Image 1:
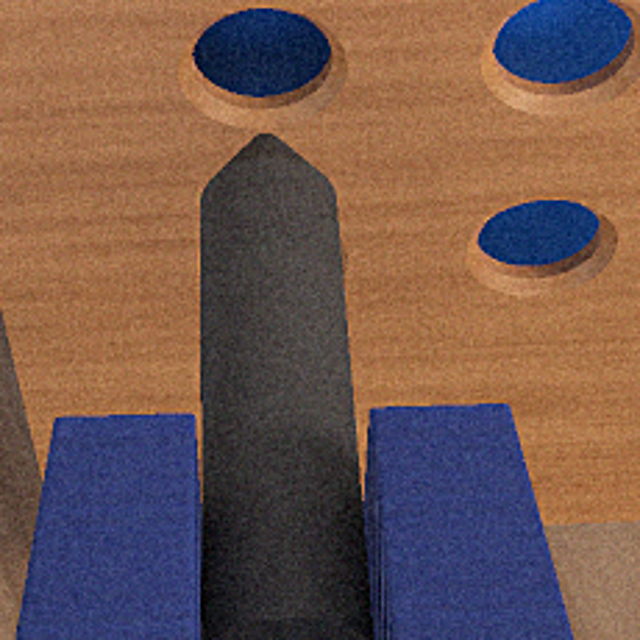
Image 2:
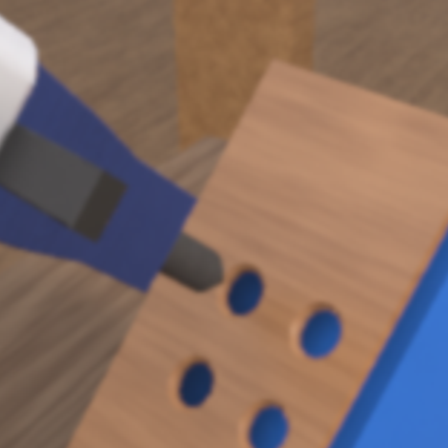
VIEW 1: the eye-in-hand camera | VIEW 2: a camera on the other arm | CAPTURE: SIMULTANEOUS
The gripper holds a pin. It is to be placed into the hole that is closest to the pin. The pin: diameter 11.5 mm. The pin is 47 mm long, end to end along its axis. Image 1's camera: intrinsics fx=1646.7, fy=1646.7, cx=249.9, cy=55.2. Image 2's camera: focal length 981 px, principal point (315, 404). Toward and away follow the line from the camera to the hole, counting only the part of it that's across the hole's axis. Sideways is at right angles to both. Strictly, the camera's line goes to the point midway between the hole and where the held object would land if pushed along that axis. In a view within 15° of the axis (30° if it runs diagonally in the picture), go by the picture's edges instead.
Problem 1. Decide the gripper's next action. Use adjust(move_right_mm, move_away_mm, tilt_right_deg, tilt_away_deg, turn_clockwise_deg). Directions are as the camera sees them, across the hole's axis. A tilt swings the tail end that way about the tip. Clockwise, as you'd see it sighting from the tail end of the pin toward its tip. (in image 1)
adjust(0.0, 0.0, 0, 0, 0)

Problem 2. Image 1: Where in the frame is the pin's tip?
(265, 143)

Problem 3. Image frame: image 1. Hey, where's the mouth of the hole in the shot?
(262, 70)

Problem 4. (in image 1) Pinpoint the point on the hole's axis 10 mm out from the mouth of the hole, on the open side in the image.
(266, 151)

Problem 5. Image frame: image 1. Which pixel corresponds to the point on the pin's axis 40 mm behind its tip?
(284, 565)

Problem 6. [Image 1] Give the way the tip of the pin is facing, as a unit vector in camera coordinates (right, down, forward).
[-0.03, -0.69, 0.72]

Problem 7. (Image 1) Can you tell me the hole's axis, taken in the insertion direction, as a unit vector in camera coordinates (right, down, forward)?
[-0.03, -0.69, 0.72]

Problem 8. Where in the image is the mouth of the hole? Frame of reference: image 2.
(240, 291)

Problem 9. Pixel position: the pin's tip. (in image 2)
(220, 279)

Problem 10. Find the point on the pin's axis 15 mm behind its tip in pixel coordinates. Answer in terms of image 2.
(184, 259)

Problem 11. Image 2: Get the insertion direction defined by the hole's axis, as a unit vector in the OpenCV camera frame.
[0.50, 0.22, 0.84]

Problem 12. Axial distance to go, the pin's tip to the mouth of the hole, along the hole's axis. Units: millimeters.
9 mm

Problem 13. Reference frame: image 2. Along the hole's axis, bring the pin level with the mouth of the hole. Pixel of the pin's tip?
(240, 291)

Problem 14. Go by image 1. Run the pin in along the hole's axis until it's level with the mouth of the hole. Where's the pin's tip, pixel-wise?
(262, 70)
